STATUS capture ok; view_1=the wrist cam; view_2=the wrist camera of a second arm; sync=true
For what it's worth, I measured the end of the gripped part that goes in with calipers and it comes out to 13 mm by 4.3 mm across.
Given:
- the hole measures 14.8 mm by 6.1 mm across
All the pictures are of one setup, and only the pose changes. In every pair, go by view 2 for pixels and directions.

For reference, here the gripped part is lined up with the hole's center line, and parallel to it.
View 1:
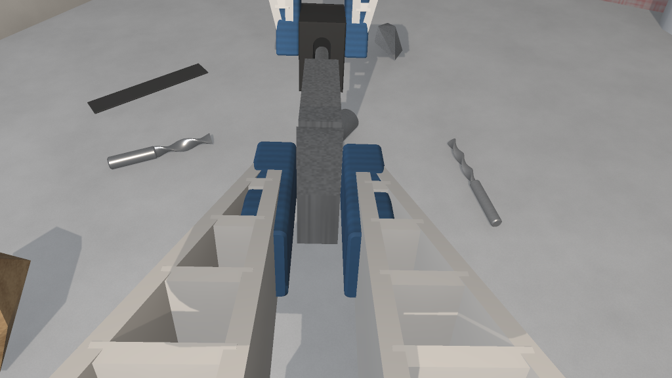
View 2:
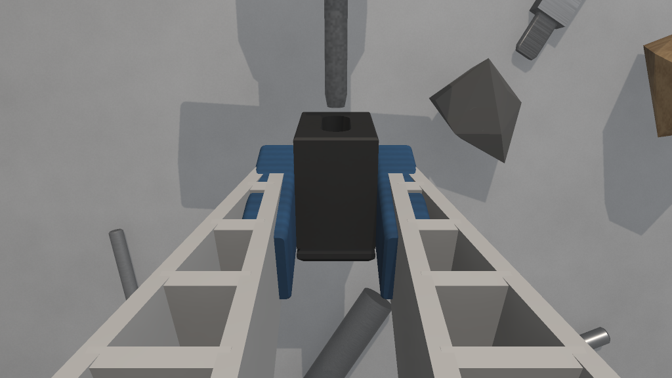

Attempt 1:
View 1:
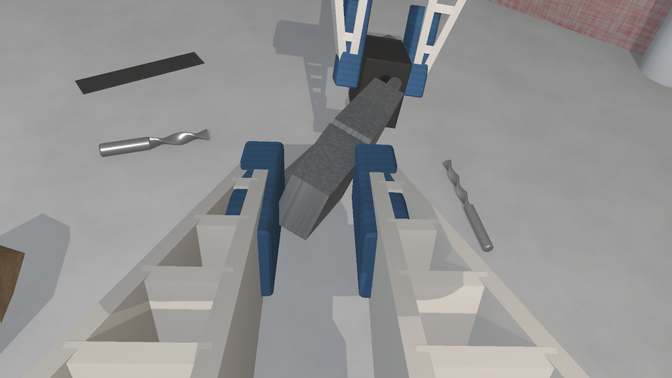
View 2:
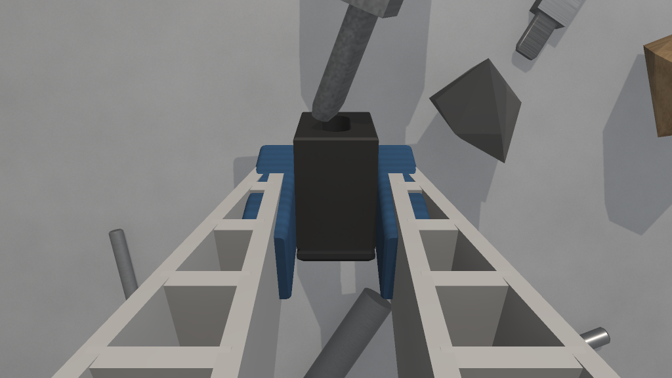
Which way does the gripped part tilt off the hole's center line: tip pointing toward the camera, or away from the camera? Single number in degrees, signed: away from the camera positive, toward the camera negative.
6

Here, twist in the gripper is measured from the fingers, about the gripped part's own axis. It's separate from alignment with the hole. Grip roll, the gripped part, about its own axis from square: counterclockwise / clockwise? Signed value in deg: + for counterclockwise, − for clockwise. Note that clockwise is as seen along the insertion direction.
-23
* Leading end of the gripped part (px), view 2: [324, 114]
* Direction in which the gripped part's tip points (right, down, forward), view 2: [-0.36, 0.84, 0.41]

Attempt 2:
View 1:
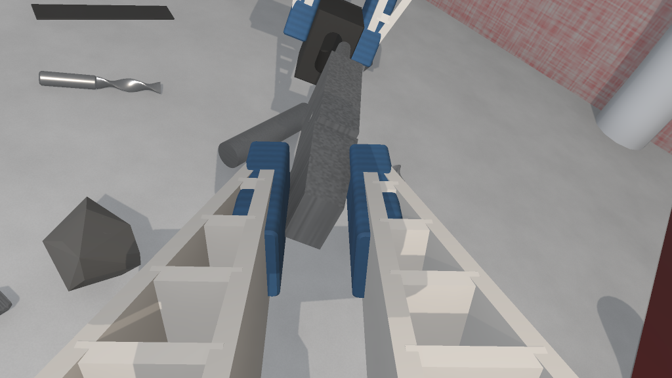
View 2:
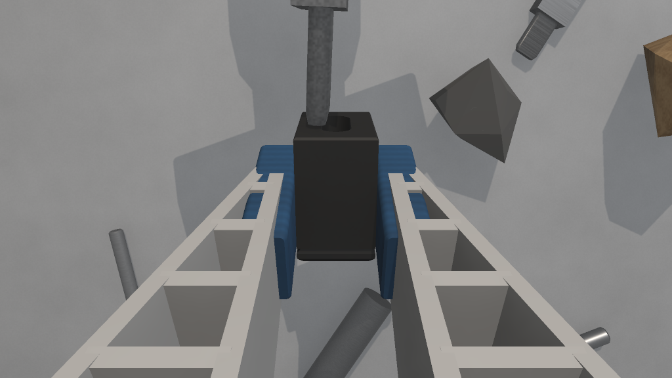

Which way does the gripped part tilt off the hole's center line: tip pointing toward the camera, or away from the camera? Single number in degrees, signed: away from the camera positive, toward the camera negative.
-2

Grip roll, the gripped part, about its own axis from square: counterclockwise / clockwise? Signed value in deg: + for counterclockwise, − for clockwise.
-22
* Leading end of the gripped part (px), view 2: [317, 121]
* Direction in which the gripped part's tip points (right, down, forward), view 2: [-0.04, 0.95, 0.31]

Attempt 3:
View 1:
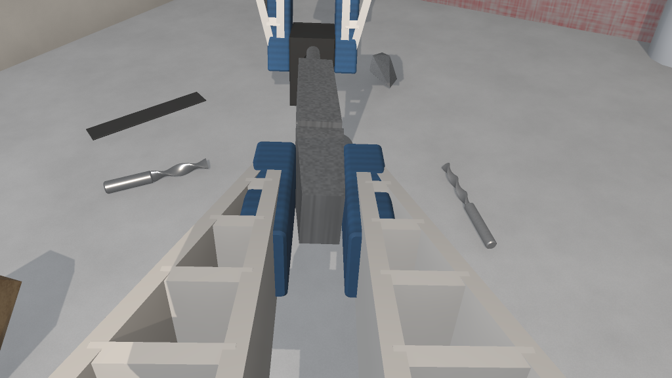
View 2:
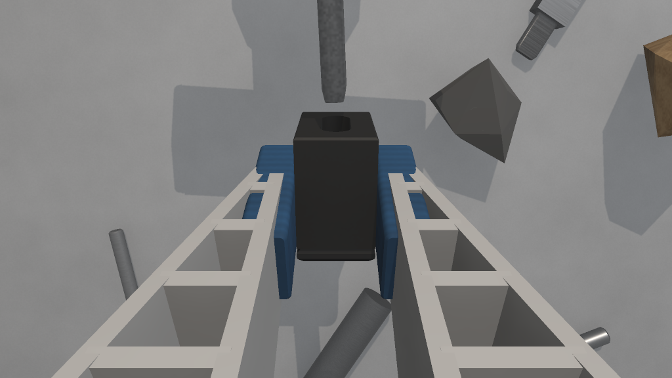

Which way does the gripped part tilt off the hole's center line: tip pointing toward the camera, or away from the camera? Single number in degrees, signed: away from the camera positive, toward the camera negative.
-4

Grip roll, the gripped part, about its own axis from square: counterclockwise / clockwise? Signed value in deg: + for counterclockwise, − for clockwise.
-3
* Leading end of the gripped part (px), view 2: [335, 99]
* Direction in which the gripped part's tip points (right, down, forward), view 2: [0.05, 0.96, 0.28]

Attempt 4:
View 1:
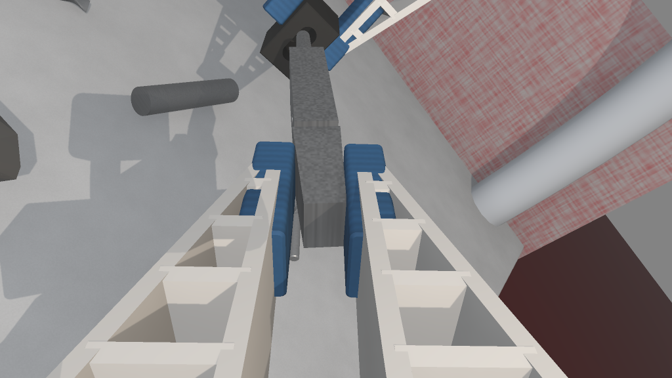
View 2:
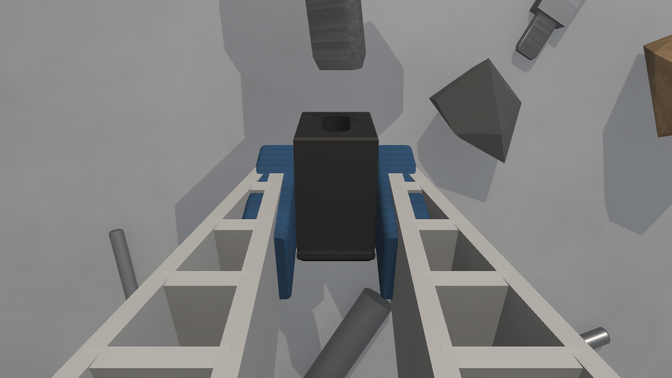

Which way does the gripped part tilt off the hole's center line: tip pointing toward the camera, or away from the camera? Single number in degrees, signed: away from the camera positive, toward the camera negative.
0

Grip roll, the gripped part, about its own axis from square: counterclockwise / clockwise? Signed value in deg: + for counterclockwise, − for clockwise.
0
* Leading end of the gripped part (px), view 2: [340, 68]
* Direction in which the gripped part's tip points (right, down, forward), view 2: [0.12, 0.93, 0.35]

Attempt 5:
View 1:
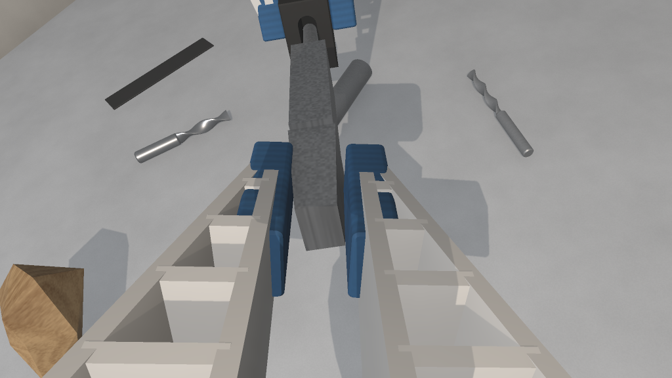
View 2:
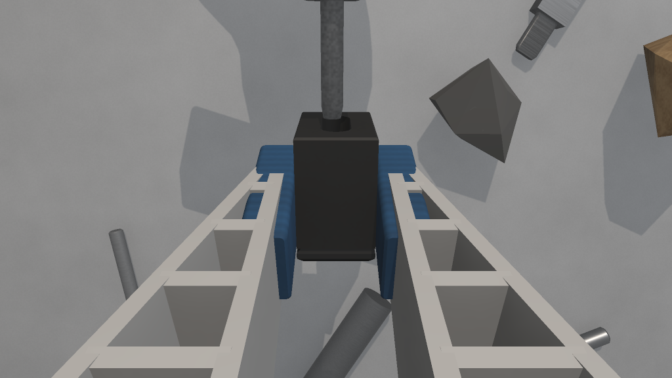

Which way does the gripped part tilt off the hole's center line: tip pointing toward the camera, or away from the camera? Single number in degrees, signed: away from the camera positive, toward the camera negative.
0

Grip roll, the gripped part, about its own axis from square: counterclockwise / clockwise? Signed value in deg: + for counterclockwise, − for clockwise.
11
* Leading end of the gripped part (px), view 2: [332, 114]
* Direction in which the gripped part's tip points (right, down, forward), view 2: [0.00, 0.94, 0.35]
